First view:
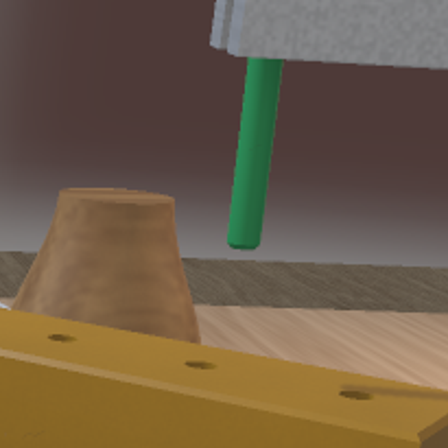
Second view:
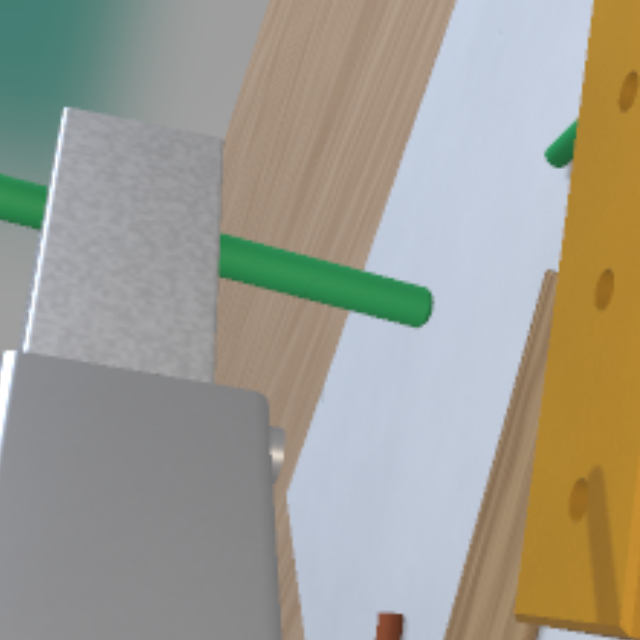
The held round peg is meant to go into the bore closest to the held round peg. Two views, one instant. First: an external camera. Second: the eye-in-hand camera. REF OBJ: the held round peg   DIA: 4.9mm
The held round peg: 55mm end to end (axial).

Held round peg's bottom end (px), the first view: (242, 248)
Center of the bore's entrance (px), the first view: (201, 365)
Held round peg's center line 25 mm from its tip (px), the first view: (263, 76)
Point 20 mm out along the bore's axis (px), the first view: (218, 239)
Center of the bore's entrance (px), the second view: (604, 290)
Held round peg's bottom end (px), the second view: (427, 309)
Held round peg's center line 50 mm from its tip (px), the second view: (12, 200)
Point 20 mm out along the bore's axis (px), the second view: (446, 254)
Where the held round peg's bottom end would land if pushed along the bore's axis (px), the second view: (582, 342)
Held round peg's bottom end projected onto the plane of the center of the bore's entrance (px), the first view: (224, 376)
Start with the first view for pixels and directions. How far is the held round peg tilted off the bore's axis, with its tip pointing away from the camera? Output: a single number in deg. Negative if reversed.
-3
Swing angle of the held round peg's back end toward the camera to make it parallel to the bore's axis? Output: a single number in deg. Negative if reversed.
+3
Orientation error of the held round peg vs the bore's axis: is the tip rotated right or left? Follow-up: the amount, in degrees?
Right, 1°
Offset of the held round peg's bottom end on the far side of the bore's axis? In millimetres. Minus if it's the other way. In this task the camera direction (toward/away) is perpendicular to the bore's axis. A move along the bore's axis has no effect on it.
-6
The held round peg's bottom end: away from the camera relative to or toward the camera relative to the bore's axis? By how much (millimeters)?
Toward, 6 mm
